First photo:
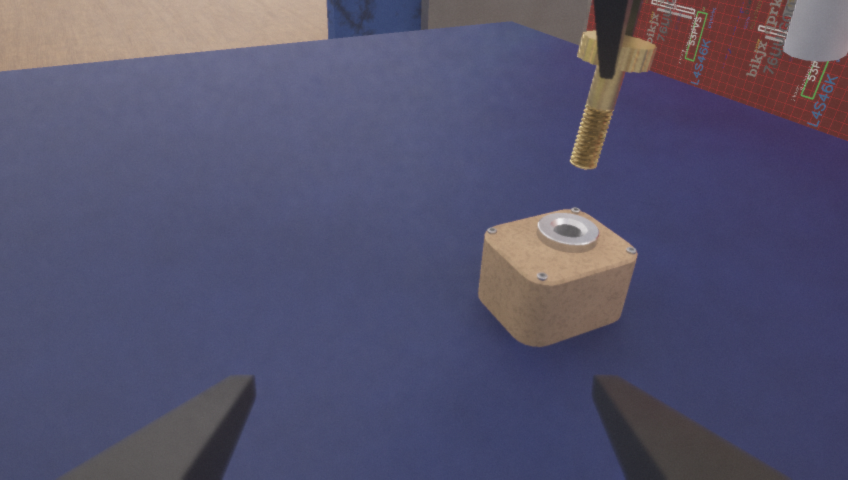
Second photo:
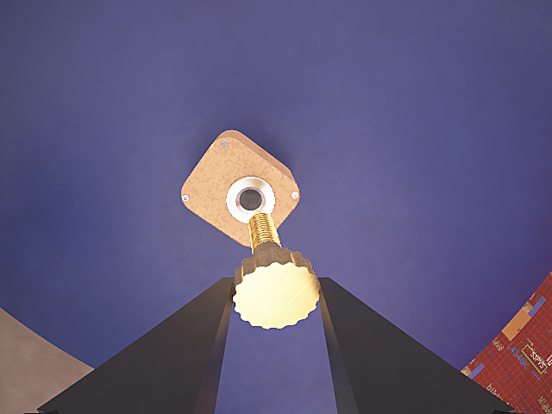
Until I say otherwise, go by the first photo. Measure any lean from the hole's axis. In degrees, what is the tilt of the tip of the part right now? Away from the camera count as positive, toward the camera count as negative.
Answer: -3°

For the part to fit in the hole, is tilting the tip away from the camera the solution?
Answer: Yes

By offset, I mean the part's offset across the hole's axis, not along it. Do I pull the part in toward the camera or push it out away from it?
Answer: Pull it in toward the camera, 4.9 mm.

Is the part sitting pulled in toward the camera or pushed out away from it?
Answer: Pushed out away from the camera, 4.9 mm.

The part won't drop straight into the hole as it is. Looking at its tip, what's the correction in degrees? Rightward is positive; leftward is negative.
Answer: +5°

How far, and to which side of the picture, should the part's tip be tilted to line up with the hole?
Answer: 5° to the right
